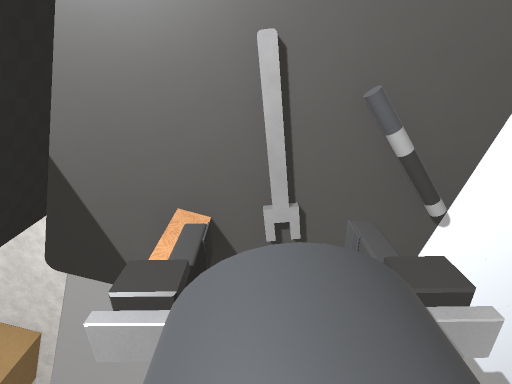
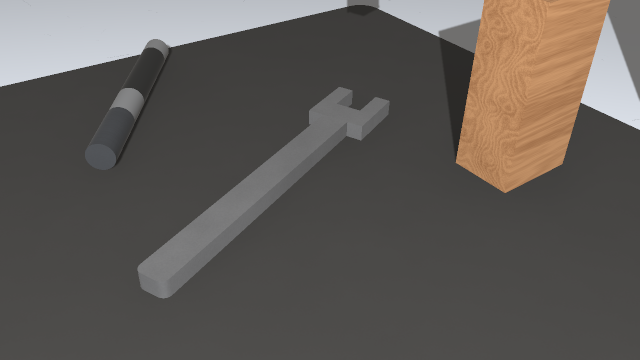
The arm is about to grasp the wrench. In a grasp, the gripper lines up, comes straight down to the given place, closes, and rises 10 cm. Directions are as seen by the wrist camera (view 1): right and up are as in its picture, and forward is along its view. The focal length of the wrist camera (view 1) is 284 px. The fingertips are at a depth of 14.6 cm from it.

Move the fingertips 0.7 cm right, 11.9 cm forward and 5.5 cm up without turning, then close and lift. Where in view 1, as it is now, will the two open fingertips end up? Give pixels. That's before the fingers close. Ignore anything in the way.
[239, 158] and [313, 157]

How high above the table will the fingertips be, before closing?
0.5 cm

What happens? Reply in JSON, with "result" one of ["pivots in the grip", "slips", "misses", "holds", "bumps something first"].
{"result": "holds"}

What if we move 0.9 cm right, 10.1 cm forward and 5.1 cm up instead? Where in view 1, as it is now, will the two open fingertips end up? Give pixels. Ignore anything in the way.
[239, 161] and [318, 160]

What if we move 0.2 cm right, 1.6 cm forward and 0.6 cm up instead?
[219, 223] and [341, 221]

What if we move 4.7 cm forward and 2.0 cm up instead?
[222, 197] and [323, 195]
